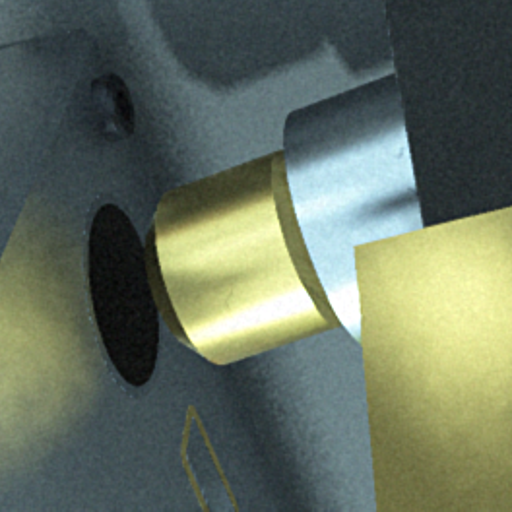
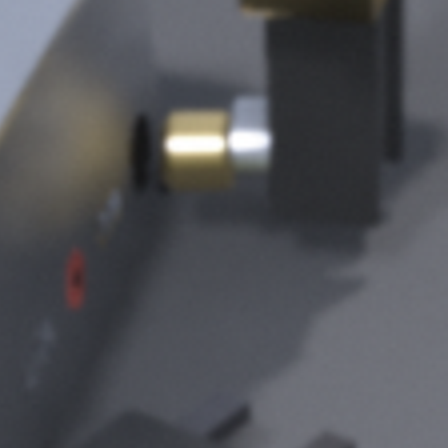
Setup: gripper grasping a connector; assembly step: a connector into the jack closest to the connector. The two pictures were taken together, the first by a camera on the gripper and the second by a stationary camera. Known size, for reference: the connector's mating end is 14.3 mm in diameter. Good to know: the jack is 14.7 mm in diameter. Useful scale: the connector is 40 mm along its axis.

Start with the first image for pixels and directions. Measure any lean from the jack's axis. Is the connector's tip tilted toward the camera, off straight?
No.
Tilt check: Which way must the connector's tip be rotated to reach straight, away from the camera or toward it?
The tip must be rotated 4° toward the camera.
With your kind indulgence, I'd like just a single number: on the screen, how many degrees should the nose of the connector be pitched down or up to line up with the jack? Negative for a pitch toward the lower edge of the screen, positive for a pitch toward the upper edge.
+7°
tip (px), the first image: [175, 283]
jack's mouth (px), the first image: [124, 293]
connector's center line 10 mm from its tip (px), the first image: [288, 244]
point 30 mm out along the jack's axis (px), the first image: [492, 215]
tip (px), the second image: [163, 152]
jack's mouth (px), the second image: [140, 152]
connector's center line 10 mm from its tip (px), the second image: [217, 151]
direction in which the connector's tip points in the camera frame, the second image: [-1.00, 0.01, 0.04]
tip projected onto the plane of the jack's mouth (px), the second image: [140, 151]
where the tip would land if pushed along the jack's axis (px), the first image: [124, 294]
